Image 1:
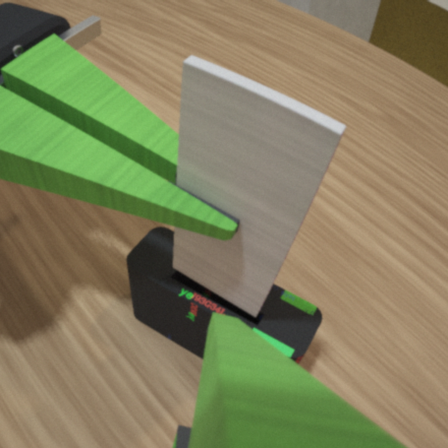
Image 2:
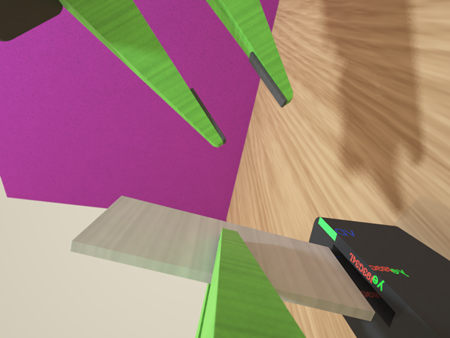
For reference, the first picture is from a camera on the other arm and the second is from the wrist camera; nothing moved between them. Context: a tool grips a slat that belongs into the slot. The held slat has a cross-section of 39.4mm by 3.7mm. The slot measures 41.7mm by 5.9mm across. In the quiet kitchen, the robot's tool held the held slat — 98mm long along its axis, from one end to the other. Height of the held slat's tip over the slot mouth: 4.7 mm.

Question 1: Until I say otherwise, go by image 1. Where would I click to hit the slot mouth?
(216, 295)

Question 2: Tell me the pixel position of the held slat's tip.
(215, 288)

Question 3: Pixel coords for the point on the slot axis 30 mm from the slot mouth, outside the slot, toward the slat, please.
(224, 249)

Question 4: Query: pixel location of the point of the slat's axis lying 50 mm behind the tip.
(233, 216)

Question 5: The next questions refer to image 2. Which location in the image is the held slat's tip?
(346, 277)

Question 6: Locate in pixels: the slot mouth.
(355, 277)

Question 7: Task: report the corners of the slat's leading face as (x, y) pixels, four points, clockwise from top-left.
(328, 247), (375, 312), (371, 321), (326, 254)

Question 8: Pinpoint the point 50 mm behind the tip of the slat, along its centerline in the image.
(224, 248)

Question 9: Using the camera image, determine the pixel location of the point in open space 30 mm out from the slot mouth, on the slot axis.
(284, 271)

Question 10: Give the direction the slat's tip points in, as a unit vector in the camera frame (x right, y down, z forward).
[0.97, 0.25, 0.06]

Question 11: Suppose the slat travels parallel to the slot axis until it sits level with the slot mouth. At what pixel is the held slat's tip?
(357, 278)

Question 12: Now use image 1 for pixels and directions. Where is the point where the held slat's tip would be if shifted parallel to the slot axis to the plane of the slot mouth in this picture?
(214, 295)

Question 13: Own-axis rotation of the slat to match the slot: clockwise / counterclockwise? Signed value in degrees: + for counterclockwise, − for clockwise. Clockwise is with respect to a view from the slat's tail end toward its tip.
0

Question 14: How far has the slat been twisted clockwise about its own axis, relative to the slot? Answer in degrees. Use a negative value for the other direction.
0

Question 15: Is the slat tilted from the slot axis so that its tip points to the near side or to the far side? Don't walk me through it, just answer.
far side

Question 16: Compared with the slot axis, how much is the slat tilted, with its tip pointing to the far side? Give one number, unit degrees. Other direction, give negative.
7

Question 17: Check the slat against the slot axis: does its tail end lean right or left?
right
